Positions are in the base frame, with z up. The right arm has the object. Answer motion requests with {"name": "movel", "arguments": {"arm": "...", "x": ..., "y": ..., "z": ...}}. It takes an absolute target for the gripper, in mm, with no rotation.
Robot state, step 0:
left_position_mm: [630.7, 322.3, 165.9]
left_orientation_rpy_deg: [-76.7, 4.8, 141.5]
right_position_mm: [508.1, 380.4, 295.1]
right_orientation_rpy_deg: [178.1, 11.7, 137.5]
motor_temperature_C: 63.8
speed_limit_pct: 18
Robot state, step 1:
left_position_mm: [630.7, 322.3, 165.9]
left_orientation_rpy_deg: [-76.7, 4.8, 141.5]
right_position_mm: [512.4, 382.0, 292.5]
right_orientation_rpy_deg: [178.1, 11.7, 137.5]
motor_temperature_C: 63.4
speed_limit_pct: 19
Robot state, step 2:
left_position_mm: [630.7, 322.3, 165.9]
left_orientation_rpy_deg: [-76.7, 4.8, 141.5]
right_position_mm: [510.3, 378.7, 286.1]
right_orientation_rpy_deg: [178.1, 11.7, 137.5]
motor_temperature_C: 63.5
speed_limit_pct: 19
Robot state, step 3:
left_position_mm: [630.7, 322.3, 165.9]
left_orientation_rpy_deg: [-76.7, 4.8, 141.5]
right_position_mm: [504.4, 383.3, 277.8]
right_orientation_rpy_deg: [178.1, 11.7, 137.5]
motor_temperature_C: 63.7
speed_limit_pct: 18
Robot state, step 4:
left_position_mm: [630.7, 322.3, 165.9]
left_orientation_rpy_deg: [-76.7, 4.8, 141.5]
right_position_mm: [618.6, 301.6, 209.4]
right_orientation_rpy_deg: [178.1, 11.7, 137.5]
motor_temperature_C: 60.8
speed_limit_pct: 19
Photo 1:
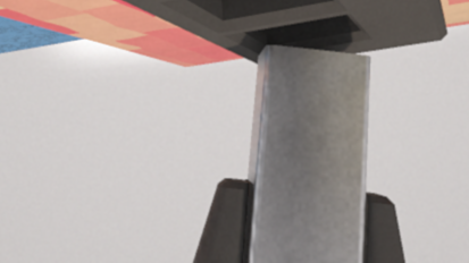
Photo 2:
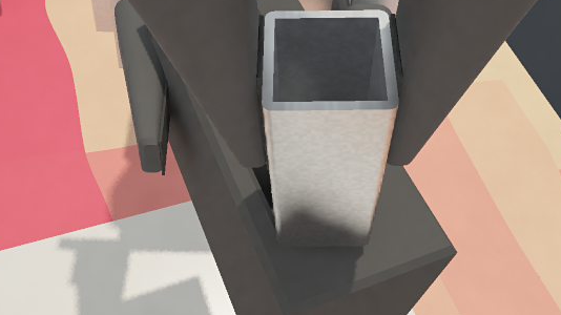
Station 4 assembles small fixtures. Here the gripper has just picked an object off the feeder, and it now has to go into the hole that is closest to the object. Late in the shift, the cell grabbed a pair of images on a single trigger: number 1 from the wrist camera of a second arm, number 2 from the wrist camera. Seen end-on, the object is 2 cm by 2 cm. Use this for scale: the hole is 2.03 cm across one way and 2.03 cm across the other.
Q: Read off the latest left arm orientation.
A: [-76.7, 4.8, 141.5]
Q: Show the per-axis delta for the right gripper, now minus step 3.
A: [114.2, -81.7, -68.4]
